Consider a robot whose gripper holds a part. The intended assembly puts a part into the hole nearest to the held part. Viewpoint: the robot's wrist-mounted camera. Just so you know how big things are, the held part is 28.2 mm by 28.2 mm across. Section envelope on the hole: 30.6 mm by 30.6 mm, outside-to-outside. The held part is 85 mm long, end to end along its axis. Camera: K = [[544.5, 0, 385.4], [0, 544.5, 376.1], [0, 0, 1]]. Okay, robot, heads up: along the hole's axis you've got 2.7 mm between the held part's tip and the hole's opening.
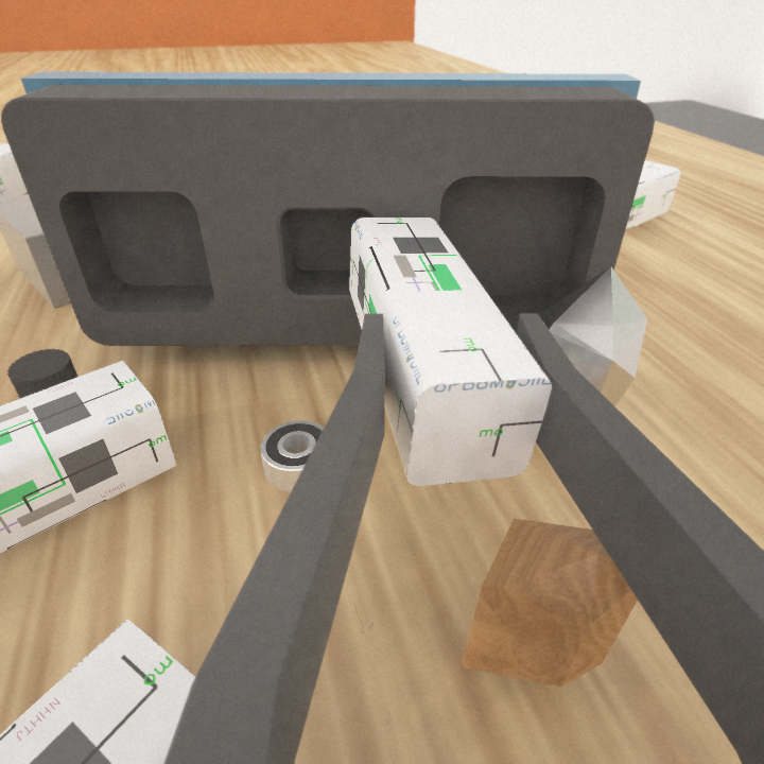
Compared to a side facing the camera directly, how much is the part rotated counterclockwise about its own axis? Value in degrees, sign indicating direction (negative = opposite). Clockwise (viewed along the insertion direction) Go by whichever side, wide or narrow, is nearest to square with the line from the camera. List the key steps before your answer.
Across its leading end, its midline runs from (350, 259) to (433, 258)
Square to the camera, that would run from (354, 278) to (431, 239)
So it's rolled about 28° clockwise
=> -28
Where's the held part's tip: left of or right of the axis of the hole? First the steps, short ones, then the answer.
Leading end at (392, 259), hole at (328, 255)
Gap along the axis ≈ 2.7 mm
Pushed straight in, it lands at (392, 255)
Its miss has a component of 63.6 px right
Scale that way ≈ 3.0 px/mm
Offset = 63.6 / 3.0 = 21.2 mm
=> Right
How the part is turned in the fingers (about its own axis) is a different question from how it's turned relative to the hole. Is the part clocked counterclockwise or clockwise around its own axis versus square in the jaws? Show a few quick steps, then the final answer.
Across its leading end, its midline runs from (350, 259) to (433, 258)
Square in the fingers, that would run from (350, 262) to (434, 255)
So it's rolled about 3° clockwise
=> Clockwise
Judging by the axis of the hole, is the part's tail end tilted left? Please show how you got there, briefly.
Leading end at (392, 259)
50 mm back along its center line: (432, 341)
If it were straight, that would be at (397, 342)
The difference has a component of 34.9 px right
At about 3.87 px/mm, that's 34.9 / 3.87 = 9.0 mm
Its tail end leans asin(9.0 / 50) = 10° that way, so its leading end points left
=> No
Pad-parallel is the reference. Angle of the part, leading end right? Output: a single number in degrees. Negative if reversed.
-10
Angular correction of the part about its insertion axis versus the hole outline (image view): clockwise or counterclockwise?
counterclockwise
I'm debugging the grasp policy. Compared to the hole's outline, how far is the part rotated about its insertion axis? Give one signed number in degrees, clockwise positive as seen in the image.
4°
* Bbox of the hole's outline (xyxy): [277, 210, 375, 296]
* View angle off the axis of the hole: 25 degrees
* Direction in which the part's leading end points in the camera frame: [-0.20, -0.60, 0.78]
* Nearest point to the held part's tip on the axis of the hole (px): (328, 259)
